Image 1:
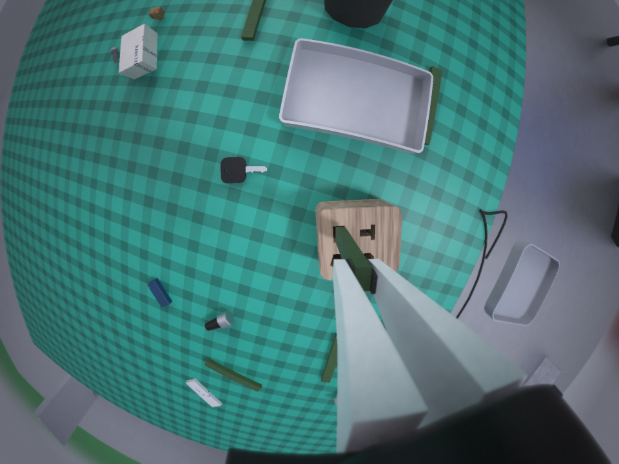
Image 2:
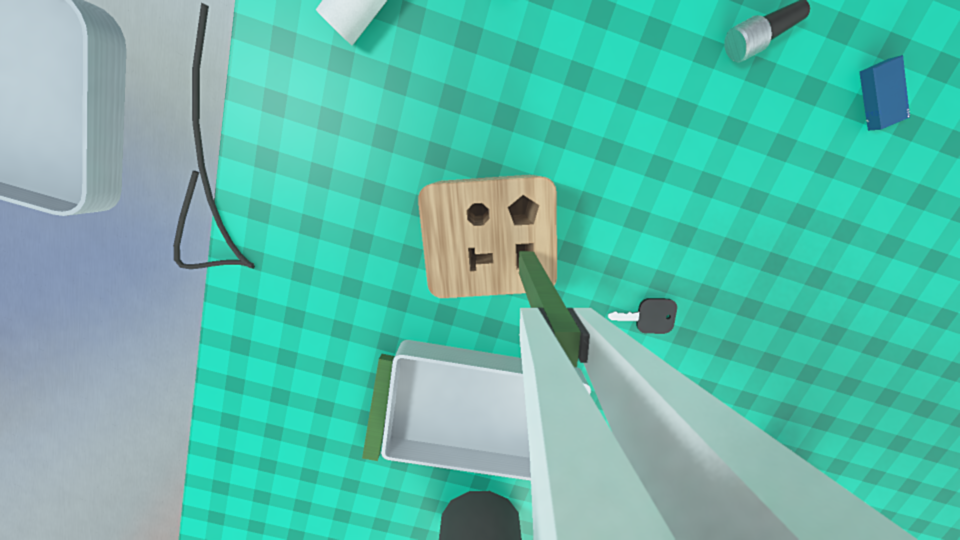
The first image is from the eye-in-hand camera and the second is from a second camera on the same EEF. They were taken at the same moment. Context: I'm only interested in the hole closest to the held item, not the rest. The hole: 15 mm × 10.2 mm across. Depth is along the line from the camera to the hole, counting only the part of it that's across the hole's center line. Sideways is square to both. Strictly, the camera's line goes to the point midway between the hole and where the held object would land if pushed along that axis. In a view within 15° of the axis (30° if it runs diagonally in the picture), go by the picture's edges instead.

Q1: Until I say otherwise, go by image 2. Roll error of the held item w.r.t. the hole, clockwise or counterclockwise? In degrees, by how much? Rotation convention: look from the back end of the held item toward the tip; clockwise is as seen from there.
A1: 4° clockwise
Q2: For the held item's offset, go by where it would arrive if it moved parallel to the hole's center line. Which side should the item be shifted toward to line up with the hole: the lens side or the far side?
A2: the lens side
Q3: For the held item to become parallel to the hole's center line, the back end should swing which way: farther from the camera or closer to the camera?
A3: closer
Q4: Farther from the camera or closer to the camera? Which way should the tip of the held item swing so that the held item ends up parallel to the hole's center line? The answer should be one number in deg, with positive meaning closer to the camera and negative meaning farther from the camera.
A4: -3
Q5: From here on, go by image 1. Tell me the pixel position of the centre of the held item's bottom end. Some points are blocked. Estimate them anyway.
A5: [340, 234]
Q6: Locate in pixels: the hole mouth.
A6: [339, 234]
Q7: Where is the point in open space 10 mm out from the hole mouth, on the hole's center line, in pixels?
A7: [340, 237]
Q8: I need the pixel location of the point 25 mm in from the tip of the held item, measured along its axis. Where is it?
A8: [344, 242]
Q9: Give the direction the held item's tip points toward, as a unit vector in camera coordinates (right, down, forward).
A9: [0.02, -0.24, 0.97]
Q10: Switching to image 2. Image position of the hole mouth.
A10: [525, 256]
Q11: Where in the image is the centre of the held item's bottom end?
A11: [526, 262]
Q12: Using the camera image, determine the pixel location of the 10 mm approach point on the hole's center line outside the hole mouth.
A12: [527, 260]
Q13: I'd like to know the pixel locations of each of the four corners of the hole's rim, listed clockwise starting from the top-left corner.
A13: [515, 244], [533, 243], [534, 267], [516, 268]
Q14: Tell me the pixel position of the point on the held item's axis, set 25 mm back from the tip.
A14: [532, 277]
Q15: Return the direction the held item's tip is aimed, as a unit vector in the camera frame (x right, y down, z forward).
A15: [-0.02, -0.32, 0.95]
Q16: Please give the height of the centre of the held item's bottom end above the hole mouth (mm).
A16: 7
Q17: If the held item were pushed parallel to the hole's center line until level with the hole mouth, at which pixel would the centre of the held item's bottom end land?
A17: [524, 259]
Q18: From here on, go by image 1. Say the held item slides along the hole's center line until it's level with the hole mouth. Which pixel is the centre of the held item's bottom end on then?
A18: [339, 232]
